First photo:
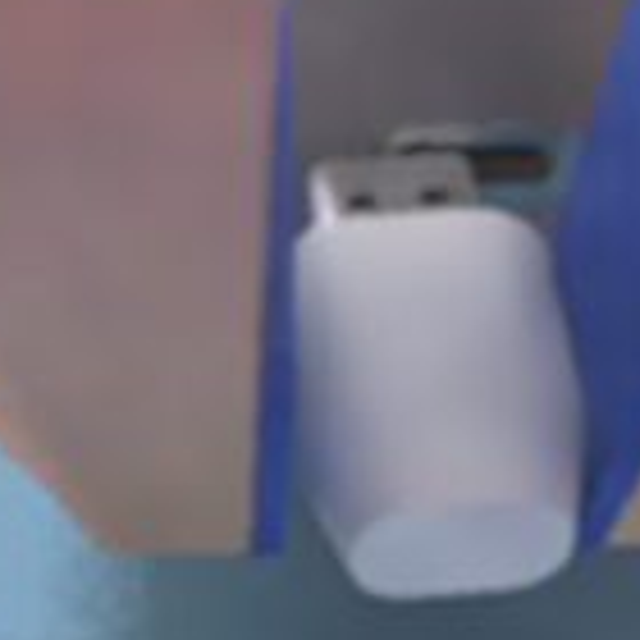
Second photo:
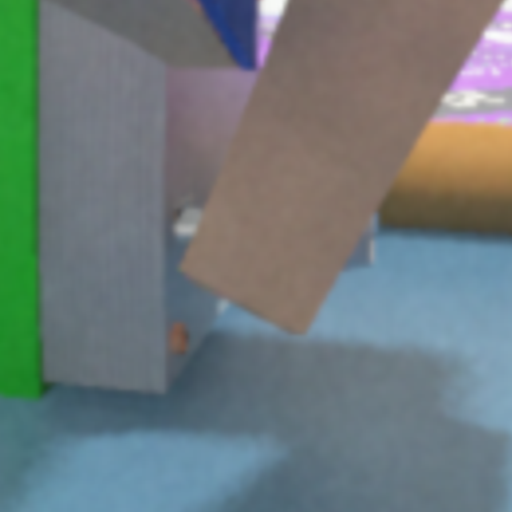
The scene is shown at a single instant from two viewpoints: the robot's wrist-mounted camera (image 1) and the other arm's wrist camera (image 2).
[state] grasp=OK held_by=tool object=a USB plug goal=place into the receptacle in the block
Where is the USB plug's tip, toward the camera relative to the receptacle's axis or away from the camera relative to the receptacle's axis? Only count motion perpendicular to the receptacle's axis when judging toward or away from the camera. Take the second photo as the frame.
Toward
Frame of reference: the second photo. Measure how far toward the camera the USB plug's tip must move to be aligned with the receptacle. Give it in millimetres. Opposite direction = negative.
-4
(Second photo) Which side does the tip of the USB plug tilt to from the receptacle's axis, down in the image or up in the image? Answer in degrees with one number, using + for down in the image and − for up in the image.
0
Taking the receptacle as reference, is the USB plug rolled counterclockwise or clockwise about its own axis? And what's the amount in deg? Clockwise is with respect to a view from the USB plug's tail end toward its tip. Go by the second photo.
Counterclockwise, 4 degrees
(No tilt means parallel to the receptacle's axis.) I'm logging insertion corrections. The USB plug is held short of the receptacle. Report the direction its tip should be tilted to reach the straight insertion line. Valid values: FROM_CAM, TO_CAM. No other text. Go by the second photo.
FROM_CAM
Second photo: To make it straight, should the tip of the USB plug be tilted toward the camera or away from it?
The tip should be tilted 3° away from the camera.
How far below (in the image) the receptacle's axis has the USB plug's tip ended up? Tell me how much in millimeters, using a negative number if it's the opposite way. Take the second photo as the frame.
1
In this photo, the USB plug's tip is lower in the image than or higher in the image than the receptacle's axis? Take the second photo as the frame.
Lower
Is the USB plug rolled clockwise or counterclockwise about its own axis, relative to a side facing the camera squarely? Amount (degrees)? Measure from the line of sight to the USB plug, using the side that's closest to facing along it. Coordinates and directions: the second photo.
Hard to tell from this view: probably between 3 degrees clockwise and 25 degrees counterclockwise. A closer look or another angle would help.
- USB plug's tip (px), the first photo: (387, 170)
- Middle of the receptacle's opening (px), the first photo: (473, 163)
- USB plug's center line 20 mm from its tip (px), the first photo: (447, 474)
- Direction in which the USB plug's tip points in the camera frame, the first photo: [-0.10, -0.75, 0.65]
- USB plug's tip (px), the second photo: (178, 225)
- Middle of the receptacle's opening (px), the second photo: (183, 215)
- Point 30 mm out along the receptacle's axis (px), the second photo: (418, 229)
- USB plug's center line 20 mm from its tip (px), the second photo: (338, 234)
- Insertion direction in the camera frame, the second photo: [-1.00, -0.04, 0.03]
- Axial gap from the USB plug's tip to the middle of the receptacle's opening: 0 mm
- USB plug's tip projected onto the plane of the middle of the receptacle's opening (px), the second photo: (175, 225)
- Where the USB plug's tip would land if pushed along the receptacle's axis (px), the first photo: (386, 165)
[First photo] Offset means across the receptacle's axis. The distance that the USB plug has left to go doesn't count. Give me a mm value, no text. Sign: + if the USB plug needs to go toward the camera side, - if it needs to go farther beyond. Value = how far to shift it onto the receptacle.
-1
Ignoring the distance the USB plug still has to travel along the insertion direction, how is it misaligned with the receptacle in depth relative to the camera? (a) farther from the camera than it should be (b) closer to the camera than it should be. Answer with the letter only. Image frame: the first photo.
b
